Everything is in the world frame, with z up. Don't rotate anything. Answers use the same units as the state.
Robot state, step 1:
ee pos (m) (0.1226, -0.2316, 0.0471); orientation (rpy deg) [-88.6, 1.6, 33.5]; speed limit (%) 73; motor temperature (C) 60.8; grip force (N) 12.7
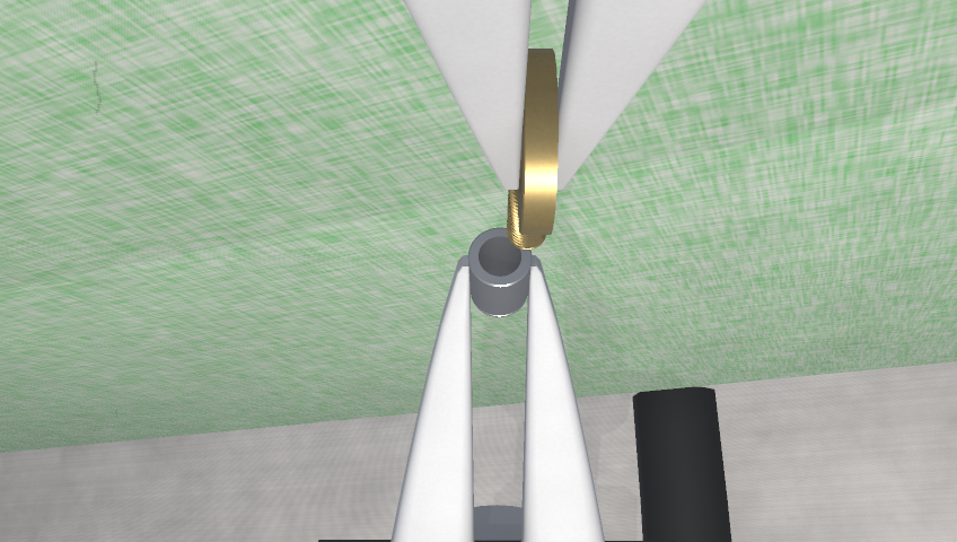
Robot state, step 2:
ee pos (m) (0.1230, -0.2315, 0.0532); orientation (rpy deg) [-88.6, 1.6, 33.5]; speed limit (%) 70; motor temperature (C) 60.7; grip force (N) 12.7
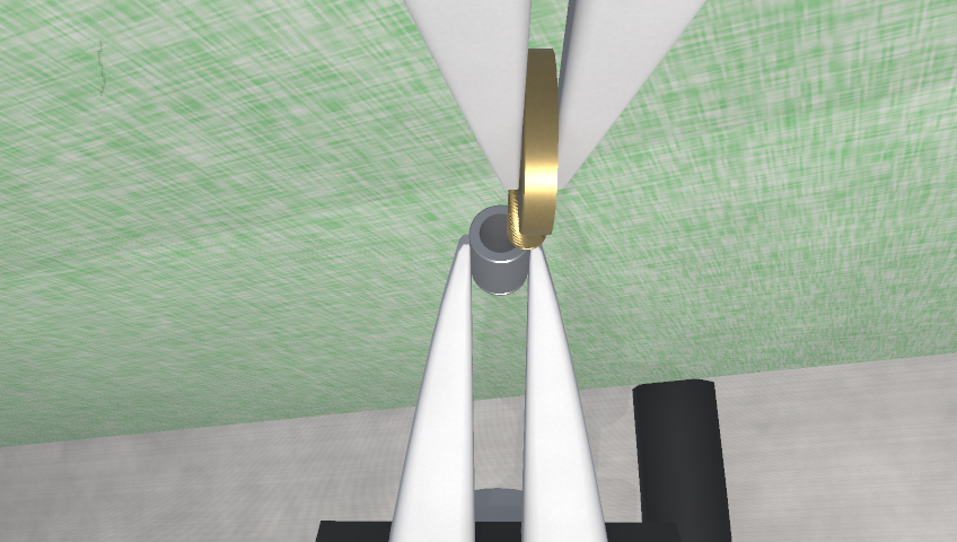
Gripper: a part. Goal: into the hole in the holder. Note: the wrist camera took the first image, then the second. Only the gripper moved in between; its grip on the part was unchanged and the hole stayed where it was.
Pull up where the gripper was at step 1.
(0.1226, -0.2316, 0.0471)
